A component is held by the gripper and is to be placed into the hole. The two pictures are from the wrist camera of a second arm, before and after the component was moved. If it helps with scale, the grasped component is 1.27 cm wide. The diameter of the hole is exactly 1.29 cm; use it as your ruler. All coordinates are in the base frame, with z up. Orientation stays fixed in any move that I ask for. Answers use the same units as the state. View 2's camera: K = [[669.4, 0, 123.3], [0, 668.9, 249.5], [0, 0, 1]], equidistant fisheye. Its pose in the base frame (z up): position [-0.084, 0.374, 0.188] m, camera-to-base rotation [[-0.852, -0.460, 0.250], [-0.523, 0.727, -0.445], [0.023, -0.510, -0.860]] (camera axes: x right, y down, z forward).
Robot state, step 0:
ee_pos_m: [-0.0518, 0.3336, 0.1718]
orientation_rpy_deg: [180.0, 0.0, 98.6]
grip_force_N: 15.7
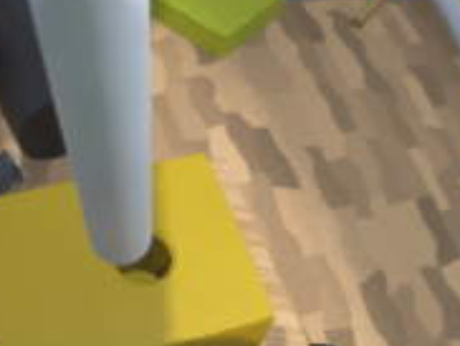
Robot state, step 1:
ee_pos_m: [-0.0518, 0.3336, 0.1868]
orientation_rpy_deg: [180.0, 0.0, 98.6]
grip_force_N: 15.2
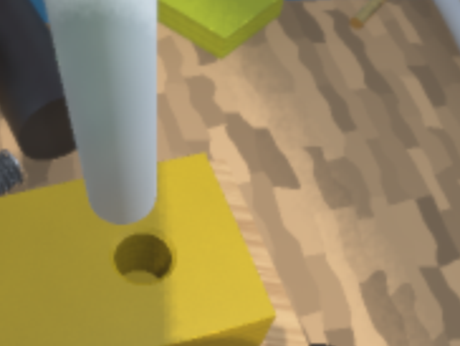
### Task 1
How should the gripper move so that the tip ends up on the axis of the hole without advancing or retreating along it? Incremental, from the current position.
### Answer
[-0.0031, -0.0049, 0.0000]
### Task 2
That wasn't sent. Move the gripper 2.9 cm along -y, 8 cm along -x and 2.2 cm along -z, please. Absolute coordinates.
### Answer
[-0.1318, 0.3046, 0.1648]
